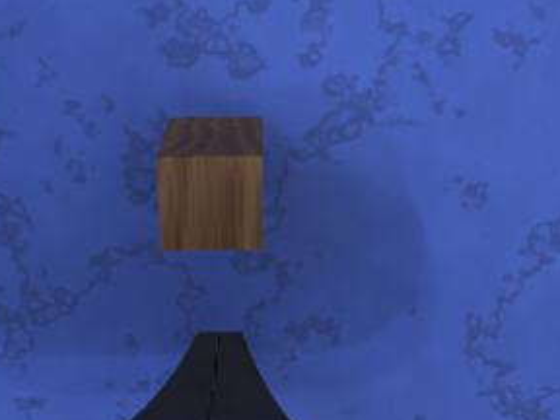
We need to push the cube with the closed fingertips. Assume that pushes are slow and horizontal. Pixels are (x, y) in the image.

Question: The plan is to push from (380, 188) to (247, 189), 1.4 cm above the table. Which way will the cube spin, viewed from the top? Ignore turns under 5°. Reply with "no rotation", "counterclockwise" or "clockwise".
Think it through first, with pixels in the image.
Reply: In the image, it goes mostly left.
The center of mass is at (213, 180). Projected to the push's height, it's at (212, 189).
The push's line passes through the center of mass.
Pushing left, through the center of mass, slides it with almost no turn.
Answer: no rotation
